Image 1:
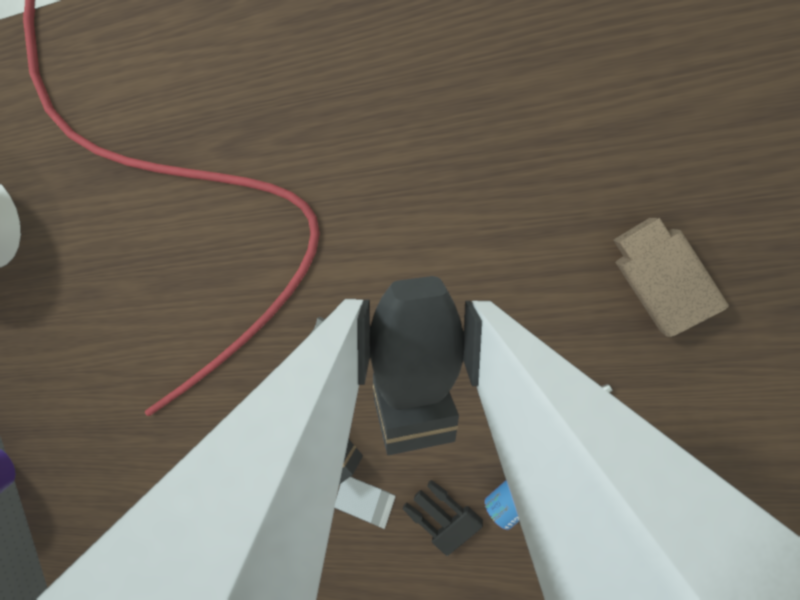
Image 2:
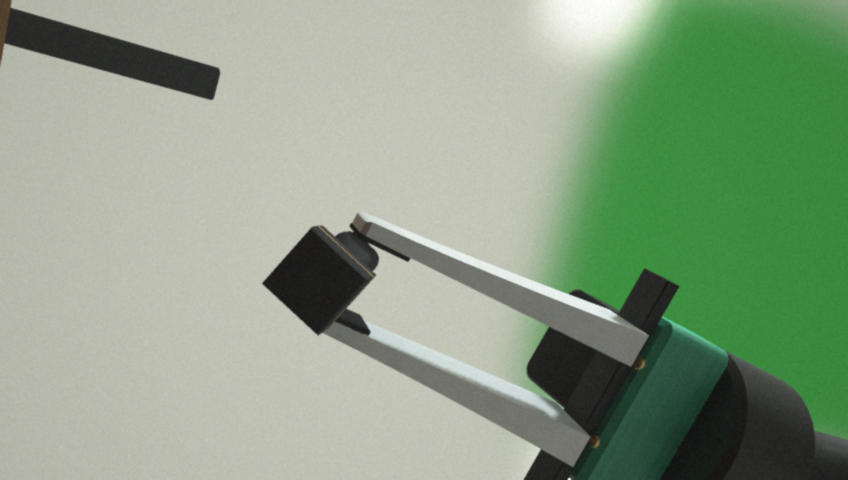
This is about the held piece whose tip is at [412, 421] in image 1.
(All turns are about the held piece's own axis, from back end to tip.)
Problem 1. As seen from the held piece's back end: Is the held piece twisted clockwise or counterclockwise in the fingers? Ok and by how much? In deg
14 deg counterclockwise
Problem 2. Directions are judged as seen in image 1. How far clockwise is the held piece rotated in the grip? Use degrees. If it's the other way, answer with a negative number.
-14
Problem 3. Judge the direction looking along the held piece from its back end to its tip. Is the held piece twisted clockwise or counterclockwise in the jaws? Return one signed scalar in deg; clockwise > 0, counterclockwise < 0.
-14
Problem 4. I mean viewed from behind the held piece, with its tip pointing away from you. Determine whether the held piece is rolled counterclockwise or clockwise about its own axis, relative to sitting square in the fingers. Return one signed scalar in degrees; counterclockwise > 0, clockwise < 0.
14
